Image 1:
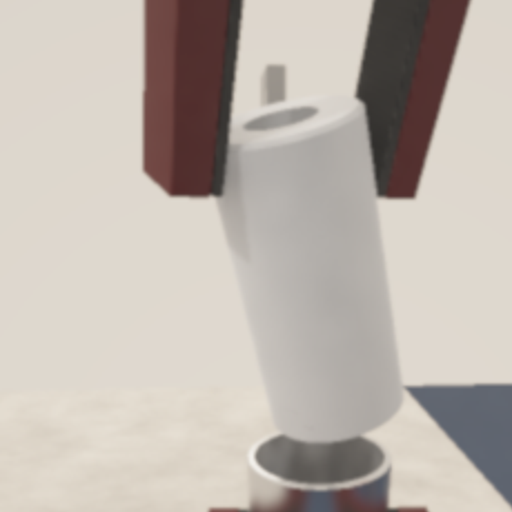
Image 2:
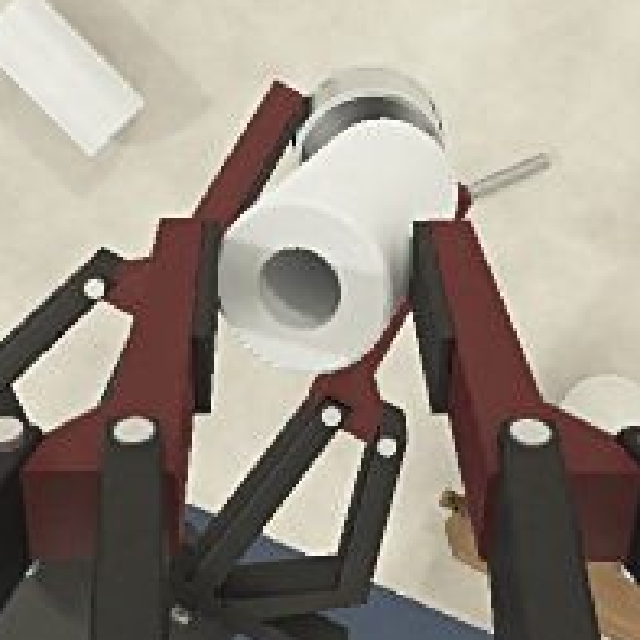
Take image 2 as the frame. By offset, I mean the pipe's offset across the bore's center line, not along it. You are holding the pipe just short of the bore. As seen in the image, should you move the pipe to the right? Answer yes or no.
No
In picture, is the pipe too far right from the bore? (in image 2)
Yes
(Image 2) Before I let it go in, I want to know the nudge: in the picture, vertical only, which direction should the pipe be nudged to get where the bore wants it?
Up
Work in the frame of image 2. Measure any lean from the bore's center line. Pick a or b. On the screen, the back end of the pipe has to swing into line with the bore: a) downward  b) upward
b
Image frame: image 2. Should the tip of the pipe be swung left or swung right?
It should be swung left.
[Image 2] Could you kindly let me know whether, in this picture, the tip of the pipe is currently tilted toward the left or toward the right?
The tip is tilted toward the right.
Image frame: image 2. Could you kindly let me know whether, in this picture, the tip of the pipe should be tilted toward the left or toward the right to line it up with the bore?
The tip should be tilted toward the left.
